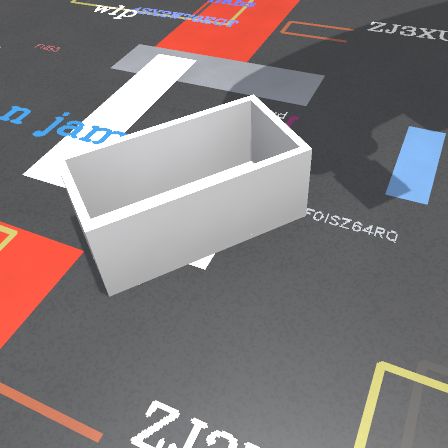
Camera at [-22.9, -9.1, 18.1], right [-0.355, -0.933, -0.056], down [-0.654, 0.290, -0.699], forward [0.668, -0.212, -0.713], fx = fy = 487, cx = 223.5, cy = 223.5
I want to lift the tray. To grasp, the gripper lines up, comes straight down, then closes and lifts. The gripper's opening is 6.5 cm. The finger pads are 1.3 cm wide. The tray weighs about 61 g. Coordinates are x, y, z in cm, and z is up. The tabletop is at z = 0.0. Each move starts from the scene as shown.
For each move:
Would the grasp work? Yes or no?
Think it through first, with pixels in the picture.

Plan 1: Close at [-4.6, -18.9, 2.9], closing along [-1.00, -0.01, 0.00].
Open fingertips: [265, 111] and [324, 179]
Their height above the table: 2.9 cm
Way in: clear.
The fingers overlap it by 1.4 cm from their tips.
They meet a corner or a slope.
That's too steep for friction to hold.
Answer: No

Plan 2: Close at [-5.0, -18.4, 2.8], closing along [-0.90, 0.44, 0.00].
Open fingertips: [285, 194] and [286, 115]
Their height above the table: 2.8 cm
Way in: clear.
The fingers overlap it by 1.5 cm from their tips.
They meet a corner or a slope.
That's too steep for friction to hold.
Answer: No

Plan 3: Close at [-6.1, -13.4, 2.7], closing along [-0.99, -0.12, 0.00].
Open fingertips: [174, 156] and [234, 235]
Their height above the table: 2.7 cm
Way in: a finger hits the tray at [177, 124].
Answer: No
